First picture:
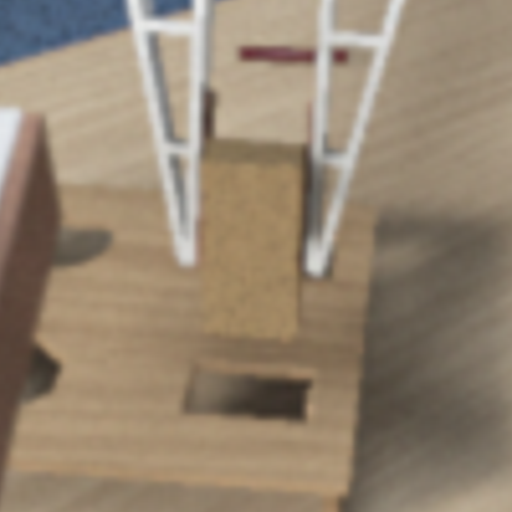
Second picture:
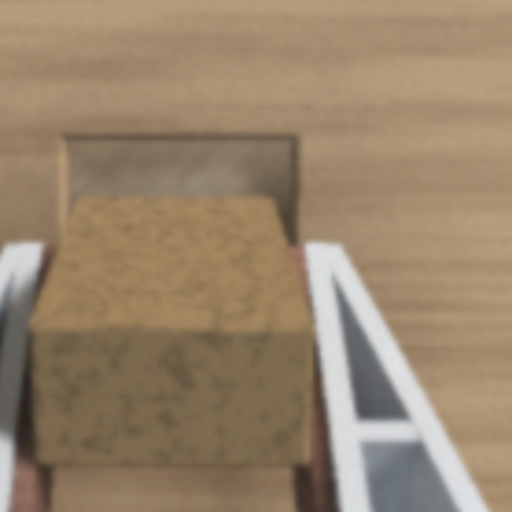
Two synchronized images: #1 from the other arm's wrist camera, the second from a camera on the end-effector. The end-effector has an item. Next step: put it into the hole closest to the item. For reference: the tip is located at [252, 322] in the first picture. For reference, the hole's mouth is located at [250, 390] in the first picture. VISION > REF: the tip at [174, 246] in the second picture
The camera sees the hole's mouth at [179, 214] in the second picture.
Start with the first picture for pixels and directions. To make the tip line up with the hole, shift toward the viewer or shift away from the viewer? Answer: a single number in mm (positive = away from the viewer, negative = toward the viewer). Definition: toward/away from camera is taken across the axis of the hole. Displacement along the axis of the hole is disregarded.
1.1
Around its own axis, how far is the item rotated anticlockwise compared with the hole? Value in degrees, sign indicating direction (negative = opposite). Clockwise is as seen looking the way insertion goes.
0
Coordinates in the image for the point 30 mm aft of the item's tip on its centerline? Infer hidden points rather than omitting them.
[253, 189]
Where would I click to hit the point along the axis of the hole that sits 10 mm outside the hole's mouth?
[250, 350]
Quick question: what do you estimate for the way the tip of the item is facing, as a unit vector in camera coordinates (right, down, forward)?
[-0.05, 0.84, 0.55]
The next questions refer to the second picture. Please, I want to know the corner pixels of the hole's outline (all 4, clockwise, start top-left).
[65, 141], [293, 142], [289, 285], [68, 285]
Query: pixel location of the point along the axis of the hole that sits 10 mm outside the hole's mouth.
[179, 237]
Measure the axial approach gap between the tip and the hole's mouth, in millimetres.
17.5 mm
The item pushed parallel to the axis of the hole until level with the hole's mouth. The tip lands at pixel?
[175, 204]
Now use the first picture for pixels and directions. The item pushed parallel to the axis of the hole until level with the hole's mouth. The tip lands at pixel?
[251, 393]
